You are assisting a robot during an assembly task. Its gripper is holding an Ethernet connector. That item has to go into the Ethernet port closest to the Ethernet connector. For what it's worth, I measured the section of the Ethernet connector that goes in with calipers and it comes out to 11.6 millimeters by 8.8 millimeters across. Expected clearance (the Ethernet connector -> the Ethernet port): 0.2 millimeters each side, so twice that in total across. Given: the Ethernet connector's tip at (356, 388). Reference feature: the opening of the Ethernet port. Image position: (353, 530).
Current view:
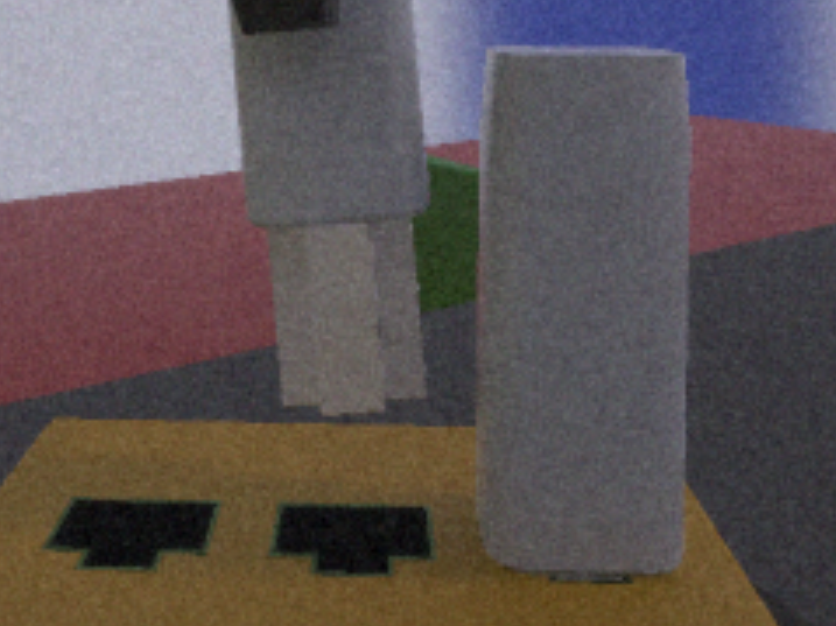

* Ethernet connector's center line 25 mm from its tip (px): (330, 91)
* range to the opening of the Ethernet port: 8.6 cm
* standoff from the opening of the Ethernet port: 10 mm
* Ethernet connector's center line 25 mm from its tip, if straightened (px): (358, 90)
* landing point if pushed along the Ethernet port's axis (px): (355, 500)
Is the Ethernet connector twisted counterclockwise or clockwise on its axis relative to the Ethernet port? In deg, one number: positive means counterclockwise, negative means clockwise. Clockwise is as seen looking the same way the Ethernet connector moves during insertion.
-1.6
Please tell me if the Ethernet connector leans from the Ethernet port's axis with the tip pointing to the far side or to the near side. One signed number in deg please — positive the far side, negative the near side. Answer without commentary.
-1.1
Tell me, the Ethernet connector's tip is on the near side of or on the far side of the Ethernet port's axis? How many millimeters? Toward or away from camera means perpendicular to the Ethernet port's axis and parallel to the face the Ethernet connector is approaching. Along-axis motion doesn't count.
far side, 4 mm
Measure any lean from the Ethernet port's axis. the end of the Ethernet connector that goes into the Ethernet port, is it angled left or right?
right
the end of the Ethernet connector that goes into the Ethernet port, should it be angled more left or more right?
left
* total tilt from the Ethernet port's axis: 5.5 degrees
